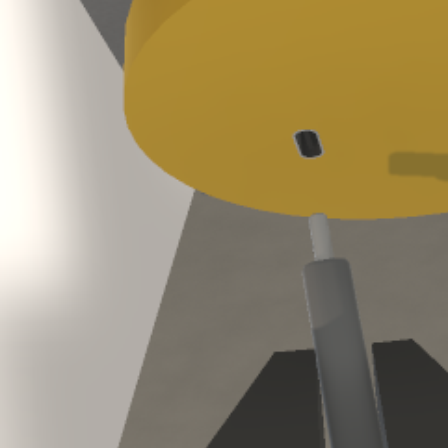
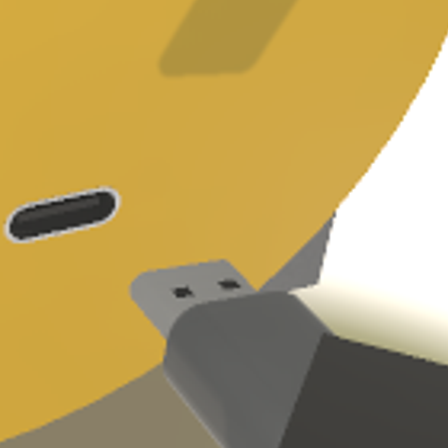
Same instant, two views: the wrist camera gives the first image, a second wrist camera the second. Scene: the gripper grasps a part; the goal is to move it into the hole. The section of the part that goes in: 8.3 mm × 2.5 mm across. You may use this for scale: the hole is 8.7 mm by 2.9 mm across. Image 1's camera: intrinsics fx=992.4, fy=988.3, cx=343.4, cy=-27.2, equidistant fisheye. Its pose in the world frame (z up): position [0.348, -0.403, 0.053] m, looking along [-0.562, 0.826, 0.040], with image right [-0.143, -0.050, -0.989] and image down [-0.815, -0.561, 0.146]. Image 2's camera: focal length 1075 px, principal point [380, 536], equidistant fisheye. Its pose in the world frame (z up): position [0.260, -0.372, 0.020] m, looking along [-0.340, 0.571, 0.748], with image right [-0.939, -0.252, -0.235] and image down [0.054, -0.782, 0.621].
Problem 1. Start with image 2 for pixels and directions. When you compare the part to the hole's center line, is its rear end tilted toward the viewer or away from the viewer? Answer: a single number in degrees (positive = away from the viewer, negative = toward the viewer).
-3
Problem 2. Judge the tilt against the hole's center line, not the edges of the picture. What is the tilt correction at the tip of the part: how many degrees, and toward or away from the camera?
3° toward the camera
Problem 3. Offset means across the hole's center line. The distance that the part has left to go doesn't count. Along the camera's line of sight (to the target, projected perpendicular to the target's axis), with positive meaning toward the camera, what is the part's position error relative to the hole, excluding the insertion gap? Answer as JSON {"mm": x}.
{"mm": -2.8}
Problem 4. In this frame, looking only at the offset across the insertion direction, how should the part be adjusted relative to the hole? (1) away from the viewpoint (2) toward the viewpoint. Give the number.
2
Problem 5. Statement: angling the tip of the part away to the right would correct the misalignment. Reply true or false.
true
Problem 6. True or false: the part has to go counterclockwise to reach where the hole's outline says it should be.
True.
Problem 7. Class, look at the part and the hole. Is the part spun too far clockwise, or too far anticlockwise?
clockwise
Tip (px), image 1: [318, 223]
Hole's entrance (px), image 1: [308, 144]
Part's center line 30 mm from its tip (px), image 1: [355, 437]
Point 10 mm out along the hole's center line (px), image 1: [314, 211]
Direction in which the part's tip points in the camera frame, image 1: [-0.16, -0.80, 0.57]
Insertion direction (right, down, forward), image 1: [-0.10, -0.81, 0.58]
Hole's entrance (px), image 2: [63, 214]
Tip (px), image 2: [180, 278]
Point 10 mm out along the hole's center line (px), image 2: [119, 292]
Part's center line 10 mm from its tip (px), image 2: [253, 359]
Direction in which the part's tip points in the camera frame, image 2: [-0.58, -0.67, 0.46]
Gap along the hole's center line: 9.9 mm
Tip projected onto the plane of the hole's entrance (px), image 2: [120, 204]
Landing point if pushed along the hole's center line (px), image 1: [312, 158]
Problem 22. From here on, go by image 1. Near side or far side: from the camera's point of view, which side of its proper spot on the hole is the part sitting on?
Far side
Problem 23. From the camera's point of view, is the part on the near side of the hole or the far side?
The far side.
